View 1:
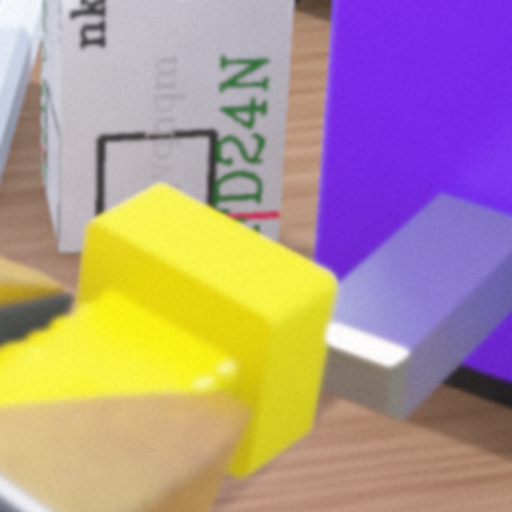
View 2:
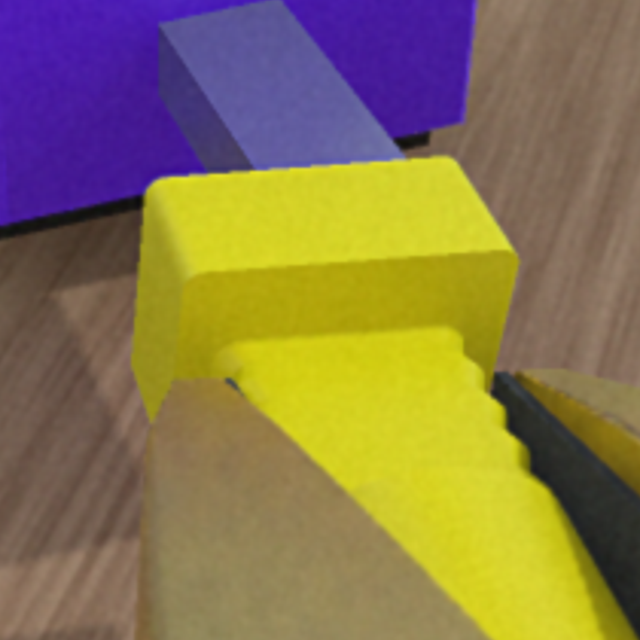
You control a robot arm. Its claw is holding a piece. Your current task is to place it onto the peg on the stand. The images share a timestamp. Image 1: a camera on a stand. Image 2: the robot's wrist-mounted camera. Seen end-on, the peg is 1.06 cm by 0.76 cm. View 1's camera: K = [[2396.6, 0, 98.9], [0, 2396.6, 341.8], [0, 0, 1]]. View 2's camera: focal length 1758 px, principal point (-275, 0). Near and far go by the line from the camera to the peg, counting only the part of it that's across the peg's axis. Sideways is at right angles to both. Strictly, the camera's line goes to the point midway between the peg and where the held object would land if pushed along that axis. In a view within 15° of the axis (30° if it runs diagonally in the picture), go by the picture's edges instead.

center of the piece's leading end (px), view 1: (233, 307)
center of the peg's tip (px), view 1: (347, 373)
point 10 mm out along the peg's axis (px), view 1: (290, 427)
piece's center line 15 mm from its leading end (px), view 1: (124, 376)
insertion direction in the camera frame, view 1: [0.56, -0.45, 0.69]
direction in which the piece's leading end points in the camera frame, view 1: [0.65, -0.40, 0.65]
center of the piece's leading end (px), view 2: (287, 267)
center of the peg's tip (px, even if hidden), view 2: (368, 259)
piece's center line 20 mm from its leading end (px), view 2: (398, 497)
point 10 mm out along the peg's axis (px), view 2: (436, 356)
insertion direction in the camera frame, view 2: [-0.15, -0.53, 0.84]
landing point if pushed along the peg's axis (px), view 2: (252, 212)
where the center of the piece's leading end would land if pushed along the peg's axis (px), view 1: (267, 278)
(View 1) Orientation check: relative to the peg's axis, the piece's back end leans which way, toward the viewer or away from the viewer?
away
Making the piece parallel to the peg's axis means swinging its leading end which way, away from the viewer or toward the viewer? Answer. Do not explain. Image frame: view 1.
away
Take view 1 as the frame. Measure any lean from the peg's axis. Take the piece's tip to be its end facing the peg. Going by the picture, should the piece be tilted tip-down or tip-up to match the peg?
tip-up
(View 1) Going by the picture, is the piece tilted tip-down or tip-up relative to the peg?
tip-down
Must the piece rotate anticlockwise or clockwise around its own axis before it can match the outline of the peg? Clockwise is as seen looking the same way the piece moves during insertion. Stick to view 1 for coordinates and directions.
anticlockwise
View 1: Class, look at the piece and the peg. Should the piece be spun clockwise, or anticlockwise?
anticlockwise
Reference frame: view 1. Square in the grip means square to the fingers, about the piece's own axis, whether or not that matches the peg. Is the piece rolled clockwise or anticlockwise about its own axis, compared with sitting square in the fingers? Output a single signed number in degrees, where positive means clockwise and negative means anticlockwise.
-4
